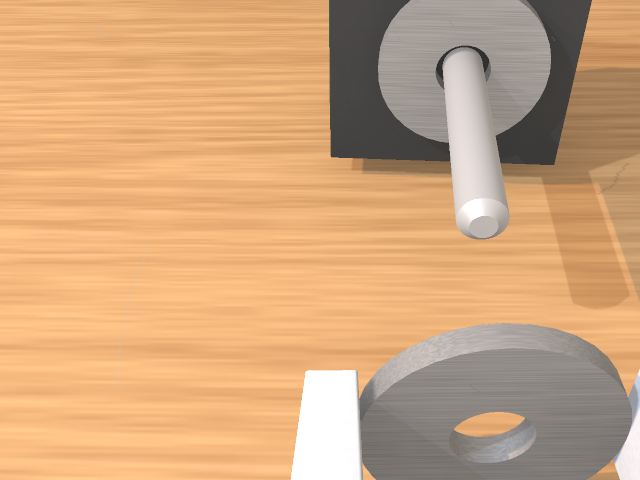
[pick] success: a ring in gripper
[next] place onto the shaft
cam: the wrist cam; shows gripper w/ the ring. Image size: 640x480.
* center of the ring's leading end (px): [486, 411]
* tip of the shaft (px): [483, 227]
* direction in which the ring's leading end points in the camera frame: [0.00, -0.65, 0.76]
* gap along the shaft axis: 28.6 mm
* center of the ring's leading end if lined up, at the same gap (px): [501, 363]
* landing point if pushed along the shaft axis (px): [472, 274]
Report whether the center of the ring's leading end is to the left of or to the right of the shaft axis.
left
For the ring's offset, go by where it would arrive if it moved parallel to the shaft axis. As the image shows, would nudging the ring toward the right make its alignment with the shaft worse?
No
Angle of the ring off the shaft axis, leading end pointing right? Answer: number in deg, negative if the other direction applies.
-4.9
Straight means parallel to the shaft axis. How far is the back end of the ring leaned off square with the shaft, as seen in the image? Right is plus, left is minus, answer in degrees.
4.9°
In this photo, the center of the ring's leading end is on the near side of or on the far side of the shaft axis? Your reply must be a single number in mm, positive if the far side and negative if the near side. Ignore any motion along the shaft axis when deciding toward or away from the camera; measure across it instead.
10.1
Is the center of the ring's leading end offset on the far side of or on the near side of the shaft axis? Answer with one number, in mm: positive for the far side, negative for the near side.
10.1
